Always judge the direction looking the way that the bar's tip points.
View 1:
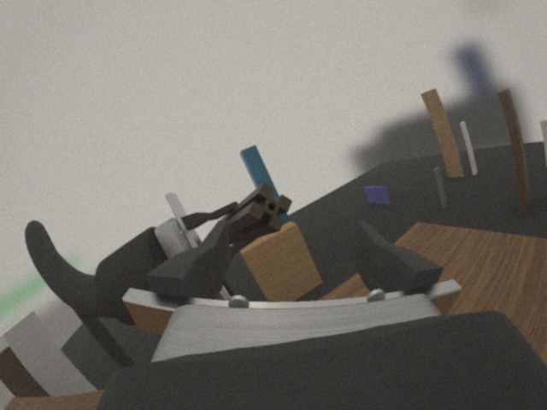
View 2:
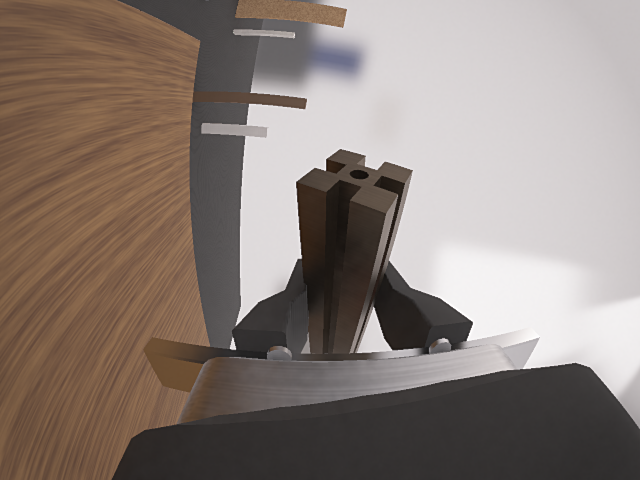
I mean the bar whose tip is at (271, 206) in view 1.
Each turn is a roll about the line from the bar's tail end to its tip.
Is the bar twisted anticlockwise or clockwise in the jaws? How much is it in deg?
Clockwise, 32°
